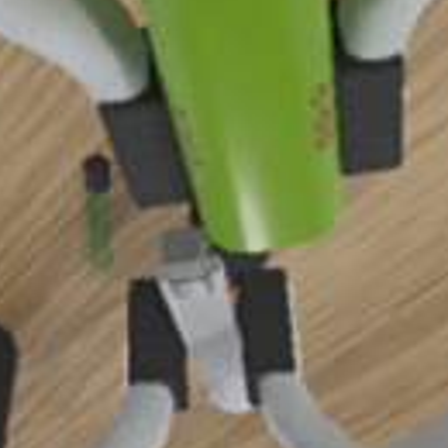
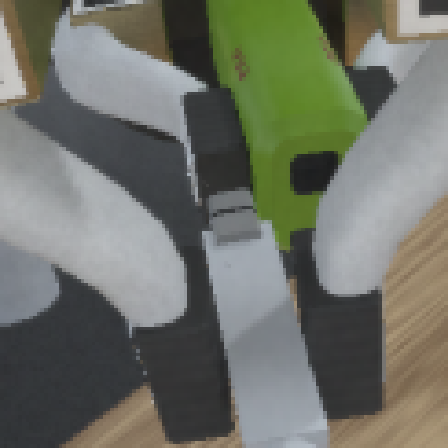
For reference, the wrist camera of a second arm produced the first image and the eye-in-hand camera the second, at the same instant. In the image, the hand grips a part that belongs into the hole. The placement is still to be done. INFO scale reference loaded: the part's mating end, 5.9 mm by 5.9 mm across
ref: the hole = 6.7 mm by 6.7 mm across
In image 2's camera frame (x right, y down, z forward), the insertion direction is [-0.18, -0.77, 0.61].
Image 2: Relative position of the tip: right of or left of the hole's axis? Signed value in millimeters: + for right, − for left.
-12.2

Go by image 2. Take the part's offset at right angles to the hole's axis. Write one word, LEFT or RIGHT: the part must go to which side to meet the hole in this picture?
RIGHT

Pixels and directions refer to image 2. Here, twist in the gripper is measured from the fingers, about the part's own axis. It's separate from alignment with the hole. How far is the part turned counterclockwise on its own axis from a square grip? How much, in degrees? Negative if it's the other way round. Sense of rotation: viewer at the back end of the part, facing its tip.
-2

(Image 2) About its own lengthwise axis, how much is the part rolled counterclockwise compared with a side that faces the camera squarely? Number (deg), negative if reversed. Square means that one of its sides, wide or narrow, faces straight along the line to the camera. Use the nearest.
-5
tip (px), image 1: (180, 244)
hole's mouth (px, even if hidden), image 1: (268, 201)
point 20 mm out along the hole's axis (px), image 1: (283, 282)
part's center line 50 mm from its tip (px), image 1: (235, 394)
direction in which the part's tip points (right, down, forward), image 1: [-0.10, -0.60, -0.79]
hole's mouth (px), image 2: (315, 173)
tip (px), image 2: (230, 208)
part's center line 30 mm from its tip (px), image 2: (270, 376)
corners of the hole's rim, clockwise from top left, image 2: (290, 156), (338, 149), (339, 188), (292, 195)
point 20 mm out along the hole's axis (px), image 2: (350, 266)
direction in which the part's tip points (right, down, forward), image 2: [-0.18, -0.77, 0.61]
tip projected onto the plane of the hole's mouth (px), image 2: (224, 183)
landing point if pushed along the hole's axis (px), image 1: (172, 220)

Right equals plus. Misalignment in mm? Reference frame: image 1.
-12.5 mm

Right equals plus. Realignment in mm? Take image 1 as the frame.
12.5 mm
